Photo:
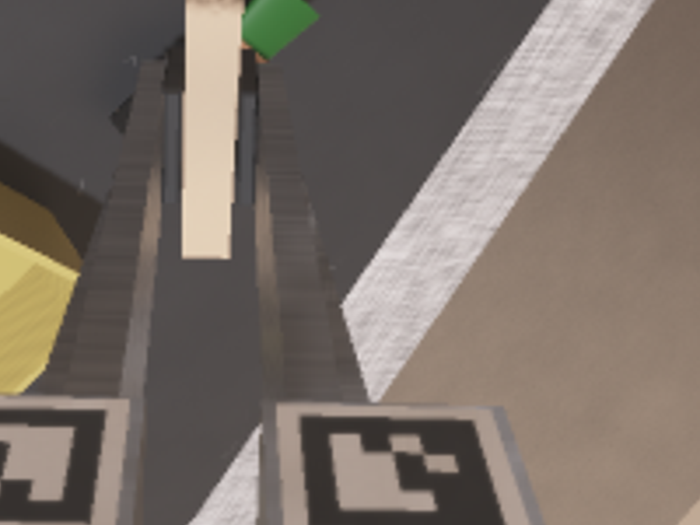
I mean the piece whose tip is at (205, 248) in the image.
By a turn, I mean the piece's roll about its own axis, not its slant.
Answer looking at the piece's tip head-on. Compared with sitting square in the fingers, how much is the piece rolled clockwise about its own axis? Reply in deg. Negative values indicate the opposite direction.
0

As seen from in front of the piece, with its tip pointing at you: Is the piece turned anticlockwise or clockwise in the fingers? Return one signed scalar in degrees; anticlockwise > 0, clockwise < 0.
0

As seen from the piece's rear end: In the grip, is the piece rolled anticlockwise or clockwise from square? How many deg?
0°
